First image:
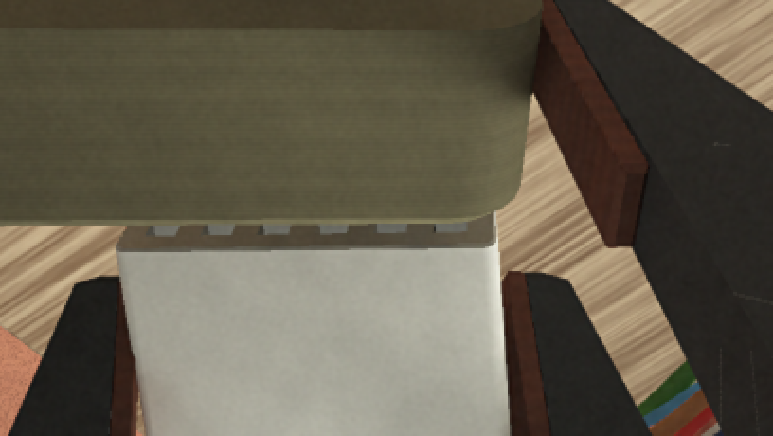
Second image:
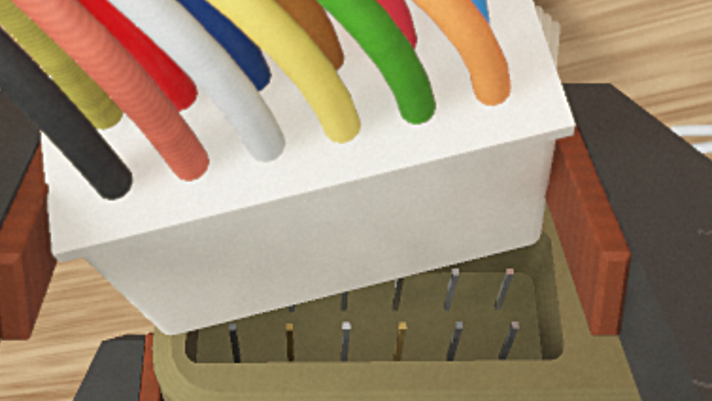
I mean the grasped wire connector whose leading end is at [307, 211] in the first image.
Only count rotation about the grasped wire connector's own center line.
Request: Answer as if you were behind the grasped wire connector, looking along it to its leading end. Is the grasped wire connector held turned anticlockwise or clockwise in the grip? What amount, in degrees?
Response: anticlockwise, 12°

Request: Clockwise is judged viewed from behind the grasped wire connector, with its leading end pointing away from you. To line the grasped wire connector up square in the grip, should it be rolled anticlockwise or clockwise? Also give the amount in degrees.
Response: clockwise, 12°

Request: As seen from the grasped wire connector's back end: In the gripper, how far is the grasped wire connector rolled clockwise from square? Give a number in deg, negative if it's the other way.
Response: -12
